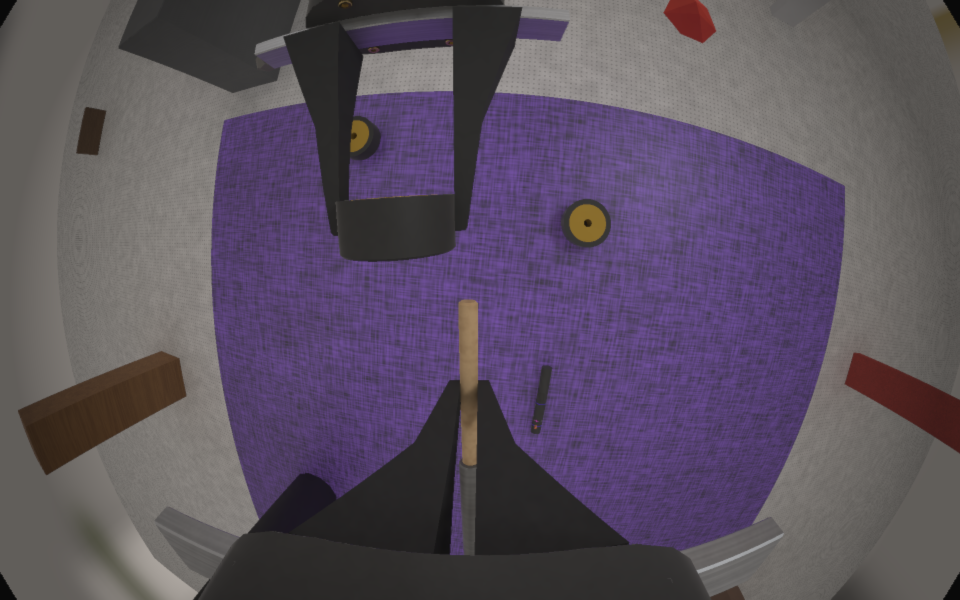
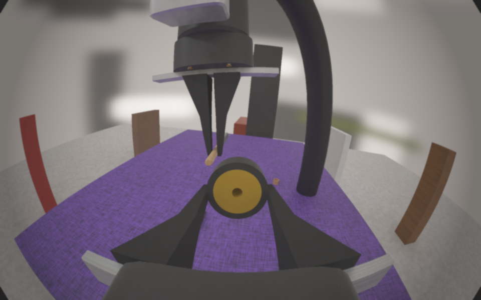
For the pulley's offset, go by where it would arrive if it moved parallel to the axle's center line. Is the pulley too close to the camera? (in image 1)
No.
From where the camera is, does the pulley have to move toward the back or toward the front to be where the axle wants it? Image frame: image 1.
front
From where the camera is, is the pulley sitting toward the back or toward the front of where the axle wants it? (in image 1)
back
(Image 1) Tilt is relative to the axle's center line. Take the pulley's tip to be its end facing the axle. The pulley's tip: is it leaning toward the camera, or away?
away
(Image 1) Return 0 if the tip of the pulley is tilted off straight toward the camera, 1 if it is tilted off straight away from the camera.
1
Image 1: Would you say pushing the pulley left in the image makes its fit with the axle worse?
Yes
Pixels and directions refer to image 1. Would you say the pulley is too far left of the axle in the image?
Yes
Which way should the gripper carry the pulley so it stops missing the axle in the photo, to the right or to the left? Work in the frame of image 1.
It should carry it to the right.
